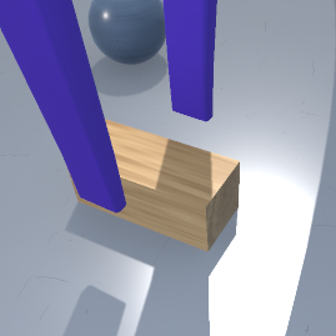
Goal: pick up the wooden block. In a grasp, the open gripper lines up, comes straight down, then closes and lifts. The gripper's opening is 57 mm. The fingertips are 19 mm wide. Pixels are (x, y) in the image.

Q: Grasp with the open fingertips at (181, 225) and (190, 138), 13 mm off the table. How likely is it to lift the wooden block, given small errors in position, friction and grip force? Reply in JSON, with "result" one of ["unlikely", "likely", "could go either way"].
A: {"result": "could go either way"}
